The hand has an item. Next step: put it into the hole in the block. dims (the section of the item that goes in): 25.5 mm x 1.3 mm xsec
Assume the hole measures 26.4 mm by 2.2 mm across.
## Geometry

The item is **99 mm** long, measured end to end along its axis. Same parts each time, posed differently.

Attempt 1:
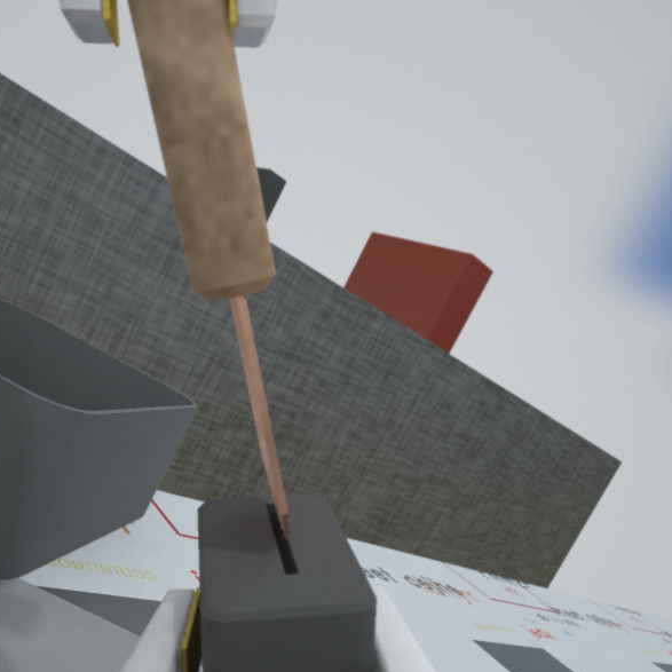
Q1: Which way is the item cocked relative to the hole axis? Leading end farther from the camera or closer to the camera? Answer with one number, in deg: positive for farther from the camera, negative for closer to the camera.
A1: 2.0

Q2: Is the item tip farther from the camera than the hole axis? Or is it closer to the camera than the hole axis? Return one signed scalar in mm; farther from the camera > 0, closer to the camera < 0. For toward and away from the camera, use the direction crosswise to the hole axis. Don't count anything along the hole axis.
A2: 4.3
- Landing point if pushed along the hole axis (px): (282, 523)

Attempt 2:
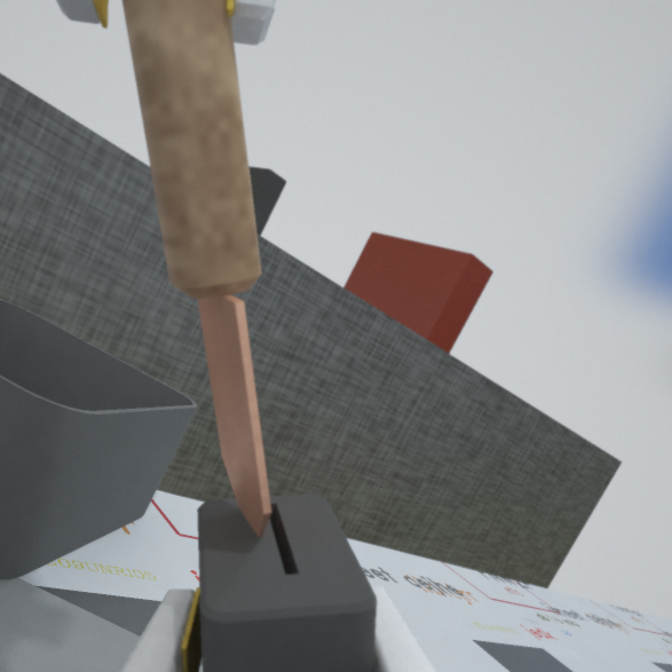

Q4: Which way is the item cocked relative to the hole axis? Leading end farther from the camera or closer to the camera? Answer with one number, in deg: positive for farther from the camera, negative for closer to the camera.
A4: 4.5

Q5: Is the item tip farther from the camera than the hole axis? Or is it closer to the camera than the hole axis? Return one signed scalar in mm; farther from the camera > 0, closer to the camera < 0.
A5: 4.7
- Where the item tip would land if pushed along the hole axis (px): (249, 523)

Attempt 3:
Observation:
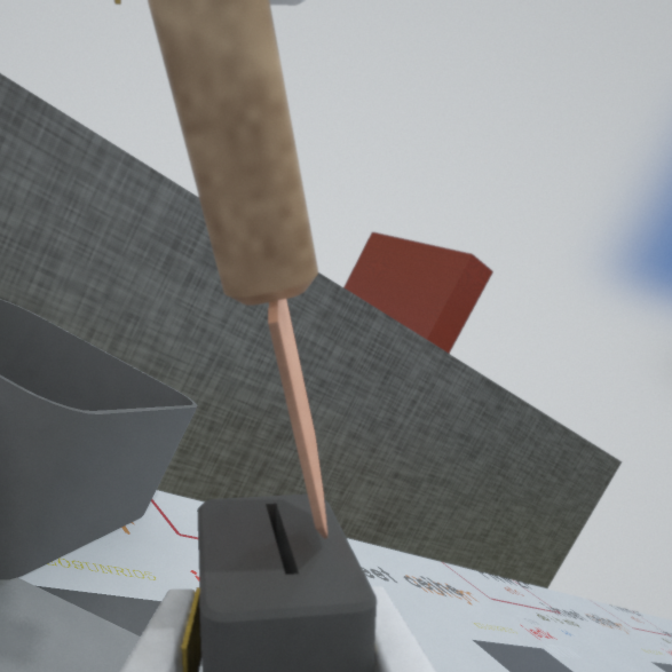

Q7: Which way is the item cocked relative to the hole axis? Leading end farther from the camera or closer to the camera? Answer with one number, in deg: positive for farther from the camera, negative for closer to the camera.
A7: 14.5

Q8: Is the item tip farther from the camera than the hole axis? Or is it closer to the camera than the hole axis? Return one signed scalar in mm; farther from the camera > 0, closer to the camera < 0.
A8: 1.5
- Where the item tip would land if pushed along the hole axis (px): (323, 531)

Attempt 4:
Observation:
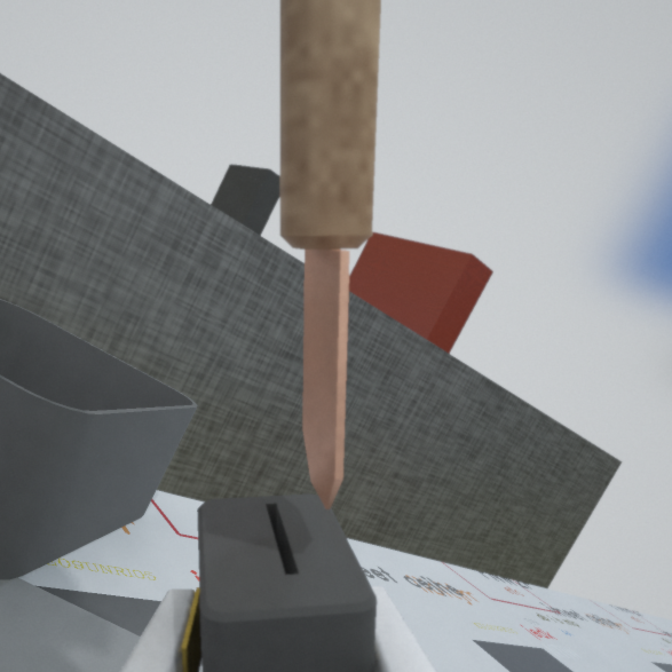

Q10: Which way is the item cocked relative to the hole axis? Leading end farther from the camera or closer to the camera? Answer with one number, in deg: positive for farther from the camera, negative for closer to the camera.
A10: 0.0

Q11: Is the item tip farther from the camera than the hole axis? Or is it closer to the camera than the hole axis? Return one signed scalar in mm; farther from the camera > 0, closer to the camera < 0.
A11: 3.2
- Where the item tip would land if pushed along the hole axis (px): (319, 527)

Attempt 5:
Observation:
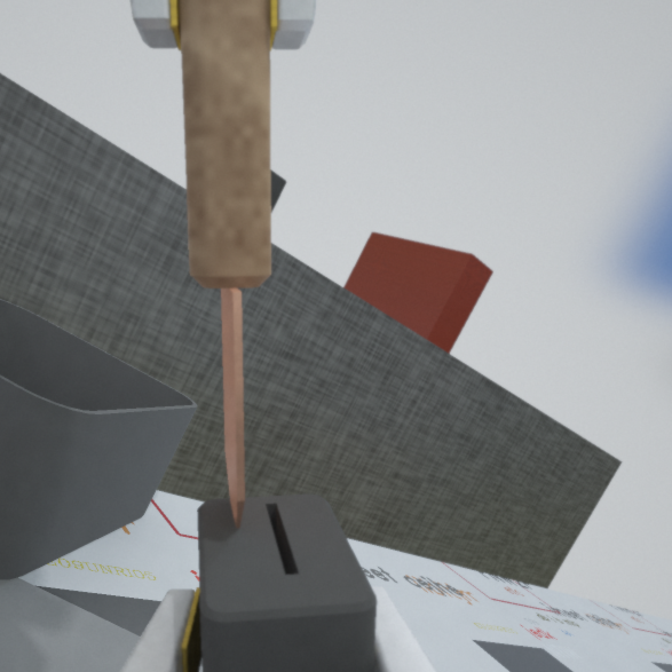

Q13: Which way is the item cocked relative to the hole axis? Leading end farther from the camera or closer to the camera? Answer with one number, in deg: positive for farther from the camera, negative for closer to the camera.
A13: -0.4

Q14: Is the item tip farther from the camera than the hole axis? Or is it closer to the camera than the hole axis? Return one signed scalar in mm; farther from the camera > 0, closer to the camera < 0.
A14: 8.5
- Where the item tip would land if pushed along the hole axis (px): (234, 514)
